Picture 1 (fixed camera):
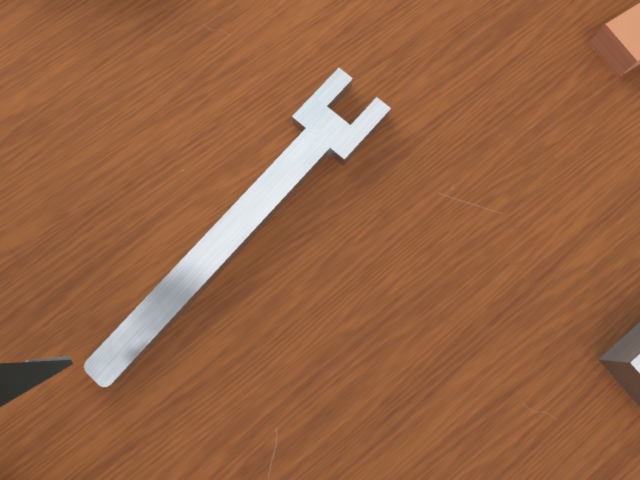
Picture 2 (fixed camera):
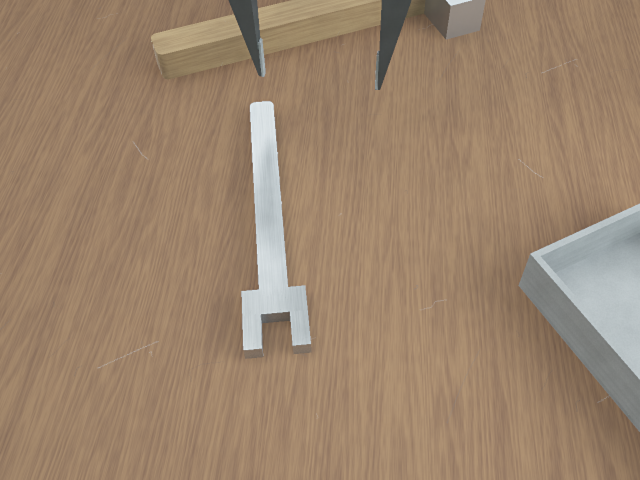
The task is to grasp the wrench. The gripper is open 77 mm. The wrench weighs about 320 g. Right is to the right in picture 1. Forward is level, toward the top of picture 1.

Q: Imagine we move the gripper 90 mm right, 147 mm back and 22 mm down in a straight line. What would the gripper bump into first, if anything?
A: Nothing
